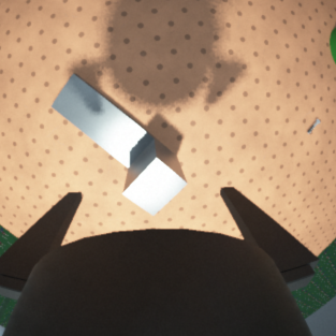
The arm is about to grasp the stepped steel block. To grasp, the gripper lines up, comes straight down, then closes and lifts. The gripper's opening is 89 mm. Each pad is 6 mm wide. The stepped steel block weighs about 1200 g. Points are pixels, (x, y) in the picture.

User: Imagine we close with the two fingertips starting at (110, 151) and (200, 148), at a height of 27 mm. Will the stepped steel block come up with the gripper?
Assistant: No
